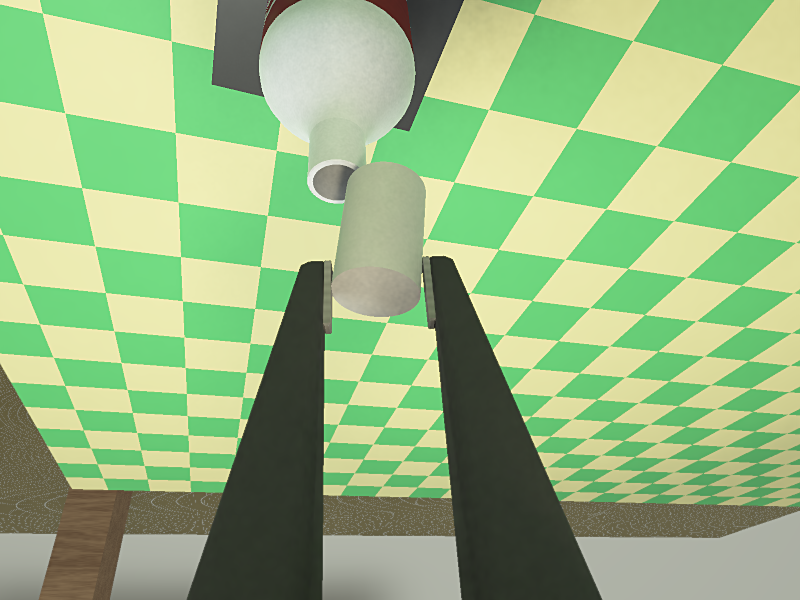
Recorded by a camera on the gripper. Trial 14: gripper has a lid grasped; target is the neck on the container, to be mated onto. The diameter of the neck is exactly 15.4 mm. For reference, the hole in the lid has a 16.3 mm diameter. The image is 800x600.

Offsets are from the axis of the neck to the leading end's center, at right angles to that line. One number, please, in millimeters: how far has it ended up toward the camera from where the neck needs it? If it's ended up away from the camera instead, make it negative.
+0.7 mm
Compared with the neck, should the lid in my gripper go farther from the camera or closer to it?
It should go farther from the camera.
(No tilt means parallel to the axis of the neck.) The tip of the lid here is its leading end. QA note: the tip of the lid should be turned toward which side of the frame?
Left
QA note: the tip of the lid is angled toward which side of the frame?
Right
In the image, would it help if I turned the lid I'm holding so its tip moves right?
No
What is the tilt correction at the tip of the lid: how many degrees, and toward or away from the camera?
2° away from the camera
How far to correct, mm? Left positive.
12.6 mm
